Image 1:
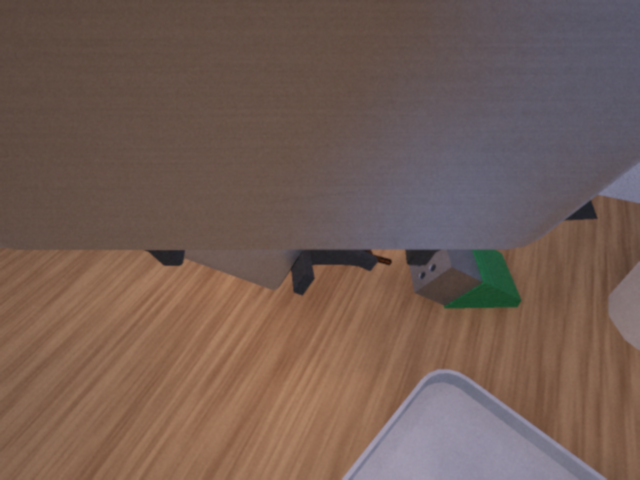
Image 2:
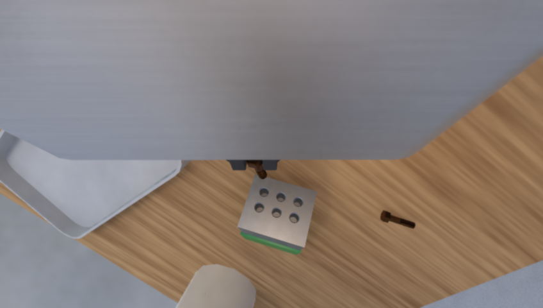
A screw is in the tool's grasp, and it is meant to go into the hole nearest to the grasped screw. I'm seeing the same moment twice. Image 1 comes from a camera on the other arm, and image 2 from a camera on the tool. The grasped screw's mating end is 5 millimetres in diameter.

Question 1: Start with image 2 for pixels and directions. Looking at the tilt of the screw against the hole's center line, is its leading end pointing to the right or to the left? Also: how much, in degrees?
9° right
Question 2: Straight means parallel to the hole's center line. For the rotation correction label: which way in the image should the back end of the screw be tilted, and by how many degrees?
Right, 9°
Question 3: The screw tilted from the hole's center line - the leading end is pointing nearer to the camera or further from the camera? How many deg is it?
4° nearer
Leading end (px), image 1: [389, 262]
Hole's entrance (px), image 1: [422, 275]
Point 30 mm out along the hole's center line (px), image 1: [391, 261]
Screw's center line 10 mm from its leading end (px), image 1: [379, 259]
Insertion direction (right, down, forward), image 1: [0.85, 0.37, 0.37]
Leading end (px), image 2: [263, 175]
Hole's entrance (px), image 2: [264, 192]
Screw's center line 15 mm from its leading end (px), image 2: [257, 164]
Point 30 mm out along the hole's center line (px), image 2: [262, 177]
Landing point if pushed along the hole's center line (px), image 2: [264, 190]
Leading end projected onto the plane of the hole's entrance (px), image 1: [420, 276]
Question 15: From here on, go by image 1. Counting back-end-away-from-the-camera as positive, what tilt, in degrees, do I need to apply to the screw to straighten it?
8 degrees
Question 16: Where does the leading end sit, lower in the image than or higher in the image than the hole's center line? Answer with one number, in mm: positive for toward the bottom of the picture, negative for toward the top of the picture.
1.1
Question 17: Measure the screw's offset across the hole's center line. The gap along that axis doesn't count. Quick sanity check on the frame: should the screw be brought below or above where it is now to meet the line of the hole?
Above
